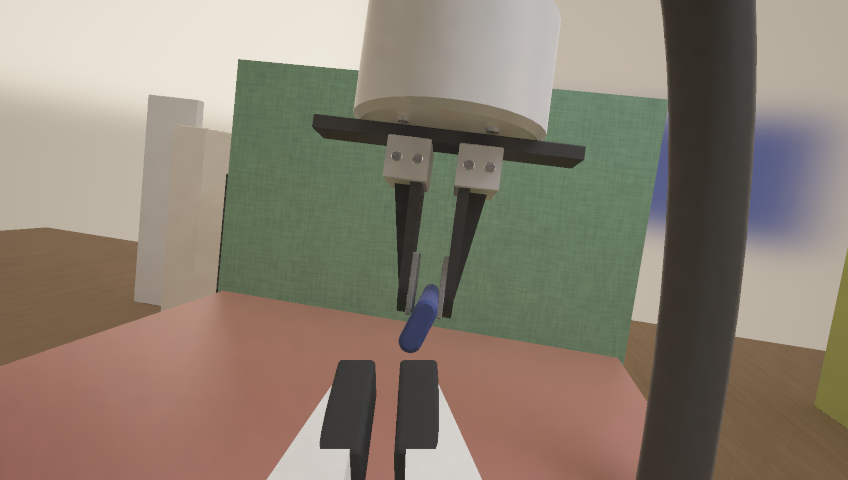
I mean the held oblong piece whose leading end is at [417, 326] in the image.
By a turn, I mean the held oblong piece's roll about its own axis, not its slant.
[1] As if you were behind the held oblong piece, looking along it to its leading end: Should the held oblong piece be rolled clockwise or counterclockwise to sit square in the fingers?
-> Clockwise

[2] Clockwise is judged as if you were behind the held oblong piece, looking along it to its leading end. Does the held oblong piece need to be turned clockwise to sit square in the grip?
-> Yes
